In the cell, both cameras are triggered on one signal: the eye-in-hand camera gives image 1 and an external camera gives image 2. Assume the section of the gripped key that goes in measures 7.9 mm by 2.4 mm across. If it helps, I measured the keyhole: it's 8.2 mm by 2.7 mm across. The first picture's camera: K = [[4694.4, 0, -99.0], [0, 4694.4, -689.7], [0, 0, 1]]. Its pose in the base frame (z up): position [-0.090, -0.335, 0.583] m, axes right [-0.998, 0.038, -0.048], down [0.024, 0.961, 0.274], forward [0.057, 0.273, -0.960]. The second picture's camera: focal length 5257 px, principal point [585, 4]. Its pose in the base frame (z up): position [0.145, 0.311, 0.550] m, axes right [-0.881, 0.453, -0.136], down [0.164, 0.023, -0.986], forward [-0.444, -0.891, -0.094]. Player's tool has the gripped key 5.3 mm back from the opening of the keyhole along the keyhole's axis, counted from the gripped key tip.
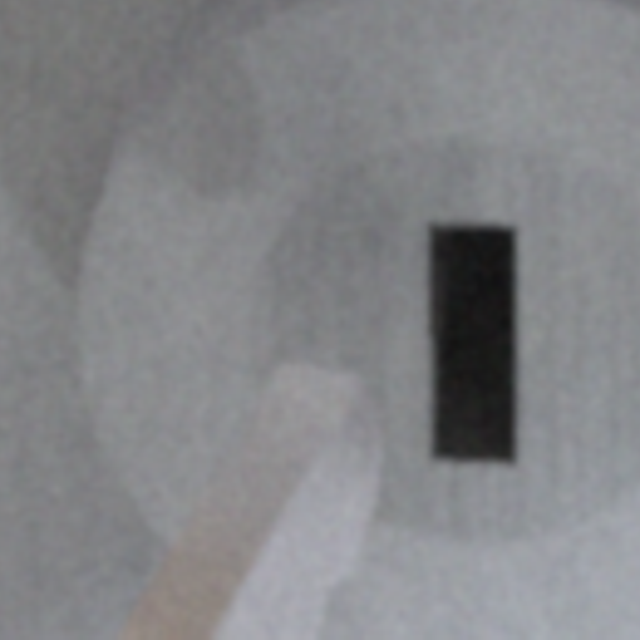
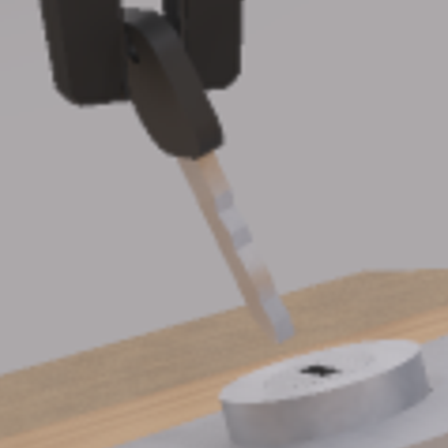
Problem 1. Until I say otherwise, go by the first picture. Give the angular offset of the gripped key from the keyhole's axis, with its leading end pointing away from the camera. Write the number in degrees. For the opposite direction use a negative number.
-1

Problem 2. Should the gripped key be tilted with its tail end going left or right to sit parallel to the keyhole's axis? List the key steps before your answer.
Leading end at [345, 440]
10 mm back along its center line: [249, 610]
If it were straight, that would be at [322, 619]
The difference has a component of 73.4 px left
At about 35.84 px/mm, that's 73.4 / 35.84 = 2.0 mm
Its tail end leans asin(2.0 / 10) = 12° that way, so its leading end points right
=> Right

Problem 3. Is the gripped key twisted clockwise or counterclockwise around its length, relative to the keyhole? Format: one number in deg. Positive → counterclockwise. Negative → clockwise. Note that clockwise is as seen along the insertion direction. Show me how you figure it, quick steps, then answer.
Across its leading end, its midline runs from [307, 432] to [383, 447]
Matched to the keyhole, that would run from [307, 434] to [383, 445]
So it's rolled about 3° clockwise
=> -3

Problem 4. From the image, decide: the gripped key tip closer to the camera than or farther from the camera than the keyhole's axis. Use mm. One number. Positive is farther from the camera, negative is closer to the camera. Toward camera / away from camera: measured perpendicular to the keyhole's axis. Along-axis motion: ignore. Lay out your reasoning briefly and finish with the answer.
The first picture: leading end at [345, 440], keyhole at [473, 343]
The second picture: leading end at [283, 338], keyhole at [319, 371]
Let g be the gap along the axis, d the offset away from the first picture's camera, and s the offset to the right in the first picture
s ≈ -3.6 mm
In the first picture it looks 3.2 mm out along the axis: 0.48 g + 0.88 d + 0.02 s = 3.2
In the second picture it looks 4.9 mm out along the axis: 0.98 g - 0.19 d + 0.06 s = 4.9
Solving: g = 5.4 mm, d = 0.8 mm
=> 0.8
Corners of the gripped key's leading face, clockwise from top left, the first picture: [308, 397], [384, 412], [382, 482], [306, 467]
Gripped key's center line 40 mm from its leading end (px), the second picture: [142, 43]
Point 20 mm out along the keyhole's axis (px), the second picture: [279, 212]
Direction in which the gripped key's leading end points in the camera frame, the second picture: [0.40, 0.89, 0.22]
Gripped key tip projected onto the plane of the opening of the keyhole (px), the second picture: [294, 380]
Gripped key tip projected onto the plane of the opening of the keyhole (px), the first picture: [356, 353]

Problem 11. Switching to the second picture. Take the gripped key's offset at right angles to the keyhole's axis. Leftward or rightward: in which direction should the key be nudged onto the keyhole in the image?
Rightward

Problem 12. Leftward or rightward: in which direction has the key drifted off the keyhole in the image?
Leftward

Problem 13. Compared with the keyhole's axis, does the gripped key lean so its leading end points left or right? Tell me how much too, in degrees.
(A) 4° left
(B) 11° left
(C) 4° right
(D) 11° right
D

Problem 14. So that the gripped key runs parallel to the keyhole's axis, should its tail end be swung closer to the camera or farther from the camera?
Farther

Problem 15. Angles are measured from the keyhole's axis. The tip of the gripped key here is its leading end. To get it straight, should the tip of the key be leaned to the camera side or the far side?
Lean it 4° to the camera side.
